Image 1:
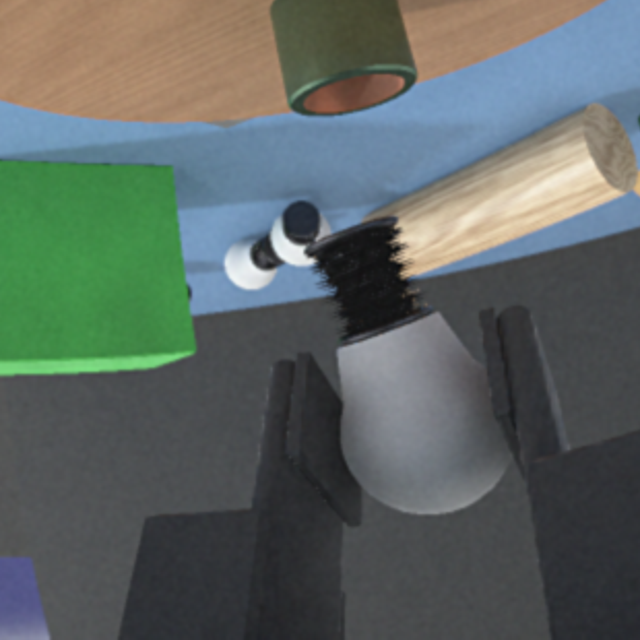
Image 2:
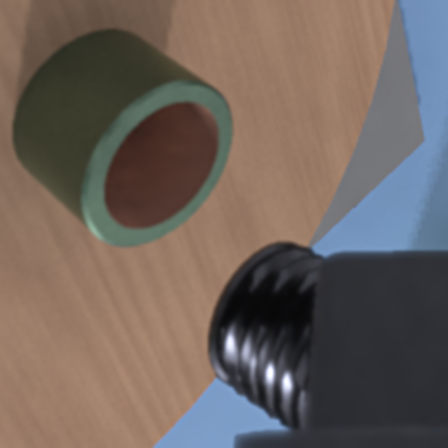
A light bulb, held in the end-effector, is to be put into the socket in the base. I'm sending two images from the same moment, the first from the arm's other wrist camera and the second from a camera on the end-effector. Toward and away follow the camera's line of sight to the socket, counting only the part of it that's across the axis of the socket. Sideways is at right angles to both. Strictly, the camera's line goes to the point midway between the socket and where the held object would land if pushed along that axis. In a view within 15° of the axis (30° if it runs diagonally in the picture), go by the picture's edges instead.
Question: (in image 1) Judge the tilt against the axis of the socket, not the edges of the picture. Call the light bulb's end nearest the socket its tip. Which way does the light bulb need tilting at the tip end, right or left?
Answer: Right
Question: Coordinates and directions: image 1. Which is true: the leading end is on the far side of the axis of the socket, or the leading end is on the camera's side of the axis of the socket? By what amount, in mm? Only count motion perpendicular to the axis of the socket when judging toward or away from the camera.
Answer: 2 mm to the camera's side
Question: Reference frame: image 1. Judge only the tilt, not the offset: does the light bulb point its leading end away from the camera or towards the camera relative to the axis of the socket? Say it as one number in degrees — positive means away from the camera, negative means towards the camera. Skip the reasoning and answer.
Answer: -1.4
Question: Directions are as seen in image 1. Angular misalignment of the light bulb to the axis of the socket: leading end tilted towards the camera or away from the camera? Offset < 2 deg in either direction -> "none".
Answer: none
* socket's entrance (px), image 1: (354, 94)
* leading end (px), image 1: (349, 232)
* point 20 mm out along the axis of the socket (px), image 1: (387, 230)
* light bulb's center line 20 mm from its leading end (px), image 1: (403, 371)
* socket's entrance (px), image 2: (164, 165)
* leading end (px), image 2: (260, 309)
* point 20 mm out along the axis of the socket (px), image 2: (285, 261)
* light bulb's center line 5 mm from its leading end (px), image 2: (296, 332)
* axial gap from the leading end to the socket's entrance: 19 mm
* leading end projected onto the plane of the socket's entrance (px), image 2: (146, 211)
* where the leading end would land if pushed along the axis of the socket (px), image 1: (319, 98)
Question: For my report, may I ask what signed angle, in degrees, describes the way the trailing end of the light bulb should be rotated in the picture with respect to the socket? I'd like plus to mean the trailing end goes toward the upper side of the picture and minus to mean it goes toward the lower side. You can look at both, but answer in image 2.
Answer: -5.9°
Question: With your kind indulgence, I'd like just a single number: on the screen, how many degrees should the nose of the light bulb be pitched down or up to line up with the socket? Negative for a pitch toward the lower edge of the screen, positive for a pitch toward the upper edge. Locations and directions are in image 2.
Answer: +5.9°
